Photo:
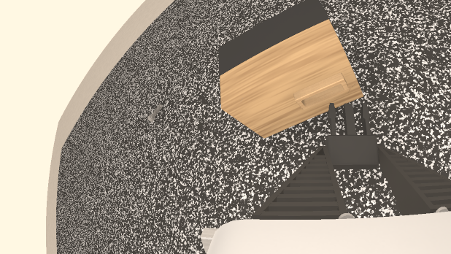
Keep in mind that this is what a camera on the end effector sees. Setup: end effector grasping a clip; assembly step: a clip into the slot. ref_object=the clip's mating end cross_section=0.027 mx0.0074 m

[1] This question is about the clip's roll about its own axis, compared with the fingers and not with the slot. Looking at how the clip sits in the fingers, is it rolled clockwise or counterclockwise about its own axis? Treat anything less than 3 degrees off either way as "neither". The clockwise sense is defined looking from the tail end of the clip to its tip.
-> neither
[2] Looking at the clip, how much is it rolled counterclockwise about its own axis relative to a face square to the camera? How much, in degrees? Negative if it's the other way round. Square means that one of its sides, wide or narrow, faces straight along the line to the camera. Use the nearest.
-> -12
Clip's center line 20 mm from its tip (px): x=350, y=133
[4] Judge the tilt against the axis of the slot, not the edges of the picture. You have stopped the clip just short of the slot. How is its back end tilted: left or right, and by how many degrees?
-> Left, 12°
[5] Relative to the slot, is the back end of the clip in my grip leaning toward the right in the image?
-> No
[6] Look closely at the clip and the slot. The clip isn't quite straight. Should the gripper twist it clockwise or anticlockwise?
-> anticlockwise
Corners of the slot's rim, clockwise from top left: x=300, y=101, x=341, y=83, x=344, y=90, x=305, y=107
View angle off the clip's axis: 58 degrees
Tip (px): x=347, y=106
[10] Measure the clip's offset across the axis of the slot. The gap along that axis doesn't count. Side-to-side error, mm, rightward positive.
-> 12.8 mm
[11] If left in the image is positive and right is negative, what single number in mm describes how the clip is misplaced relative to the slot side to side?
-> -12.8 mm
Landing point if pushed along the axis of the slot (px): x=344, y=98
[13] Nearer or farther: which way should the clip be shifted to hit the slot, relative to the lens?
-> Nearer
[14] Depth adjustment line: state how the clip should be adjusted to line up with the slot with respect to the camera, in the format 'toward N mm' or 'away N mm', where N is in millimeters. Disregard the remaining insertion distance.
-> toward 11.4 mm
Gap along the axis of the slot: 6.4 mm
